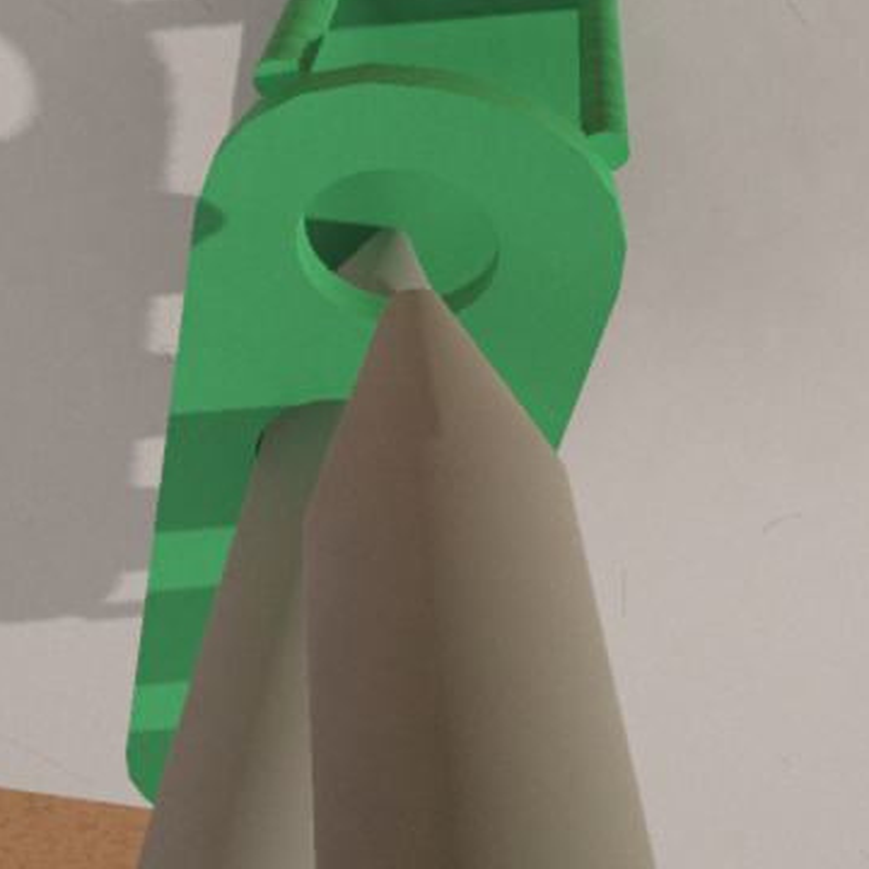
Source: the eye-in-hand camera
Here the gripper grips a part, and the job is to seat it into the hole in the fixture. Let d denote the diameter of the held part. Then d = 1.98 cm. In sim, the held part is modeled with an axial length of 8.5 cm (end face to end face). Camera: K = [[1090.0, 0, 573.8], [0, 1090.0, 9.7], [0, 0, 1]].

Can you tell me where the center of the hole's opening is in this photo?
(398, 249)
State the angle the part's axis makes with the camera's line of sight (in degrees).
55.7
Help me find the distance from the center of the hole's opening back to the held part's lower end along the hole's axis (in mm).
14.8
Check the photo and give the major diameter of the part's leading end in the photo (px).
58
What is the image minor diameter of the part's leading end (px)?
33
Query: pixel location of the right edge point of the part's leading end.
(440, 303)
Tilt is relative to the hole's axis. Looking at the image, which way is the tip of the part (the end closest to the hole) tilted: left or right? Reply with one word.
left
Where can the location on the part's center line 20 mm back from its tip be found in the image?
(442, 535)
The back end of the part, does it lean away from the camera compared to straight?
Yes
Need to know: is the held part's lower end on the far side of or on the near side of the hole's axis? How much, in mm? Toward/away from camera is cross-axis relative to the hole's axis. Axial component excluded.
7.4 mm to the near side
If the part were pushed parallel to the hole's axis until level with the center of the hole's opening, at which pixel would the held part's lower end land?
(431, 196)
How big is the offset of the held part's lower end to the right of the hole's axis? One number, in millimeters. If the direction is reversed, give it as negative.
2.3
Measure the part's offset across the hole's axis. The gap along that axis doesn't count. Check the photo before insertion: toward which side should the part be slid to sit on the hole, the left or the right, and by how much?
The left, 2.3 mm
